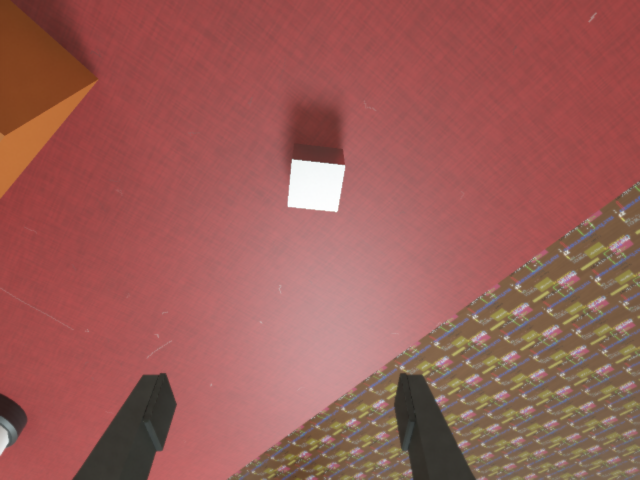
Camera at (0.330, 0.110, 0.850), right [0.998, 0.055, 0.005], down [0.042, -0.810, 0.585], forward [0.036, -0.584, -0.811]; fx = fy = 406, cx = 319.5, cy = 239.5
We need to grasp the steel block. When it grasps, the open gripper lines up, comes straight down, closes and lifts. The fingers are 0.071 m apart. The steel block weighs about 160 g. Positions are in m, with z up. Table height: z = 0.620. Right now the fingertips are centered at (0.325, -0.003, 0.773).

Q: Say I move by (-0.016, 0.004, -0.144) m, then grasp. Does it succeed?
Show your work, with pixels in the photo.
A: Open fingertips: (213, 171) and (332, 171)
Their height above the table: 0.008 m
Way in: a finger hits the steel block at (336, 170).
Answer: No.

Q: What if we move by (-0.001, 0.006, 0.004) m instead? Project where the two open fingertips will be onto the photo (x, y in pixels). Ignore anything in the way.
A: (162, 389) and (399, 389)

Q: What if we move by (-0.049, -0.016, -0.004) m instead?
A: (39, 401) and (246, 401)
